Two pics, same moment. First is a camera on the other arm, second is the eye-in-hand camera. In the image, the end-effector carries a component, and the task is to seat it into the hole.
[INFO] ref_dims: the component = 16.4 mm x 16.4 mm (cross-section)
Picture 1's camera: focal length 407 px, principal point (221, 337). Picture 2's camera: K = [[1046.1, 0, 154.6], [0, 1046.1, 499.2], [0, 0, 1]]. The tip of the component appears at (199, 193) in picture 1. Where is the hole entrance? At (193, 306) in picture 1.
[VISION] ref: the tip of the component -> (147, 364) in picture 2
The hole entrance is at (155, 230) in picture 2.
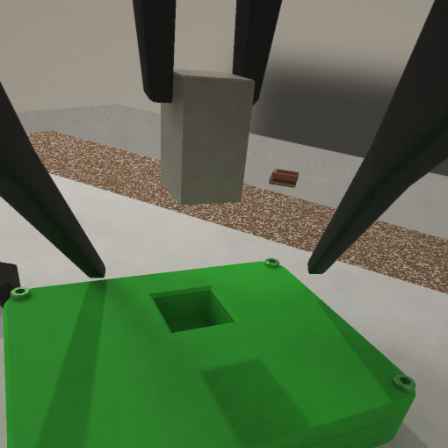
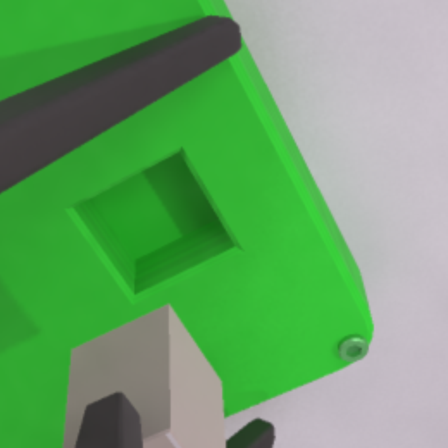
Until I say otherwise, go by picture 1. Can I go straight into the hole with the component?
Yes. It's lined up and straight, so push it straight in.
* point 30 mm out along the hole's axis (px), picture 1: (198, 215)
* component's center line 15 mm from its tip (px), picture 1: (203, 131)
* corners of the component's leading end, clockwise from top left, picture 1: (160, 185), (216, 182), (241, 202), (180, 206)
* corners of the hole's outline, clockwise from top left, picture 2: (72, 210), (179, 154), (235, 249), (134, 298)
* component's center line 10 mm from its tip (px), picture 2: (147, 408)
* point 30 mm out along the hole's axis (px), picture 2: (156, 336)
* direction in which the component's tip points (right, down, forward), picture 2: [0.00, -0.72, 0.69]
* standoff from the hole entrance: 36 mm
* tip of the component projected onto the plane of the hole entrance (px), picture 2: (147, 231)
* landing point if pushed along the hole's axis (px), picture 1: (193, 309)
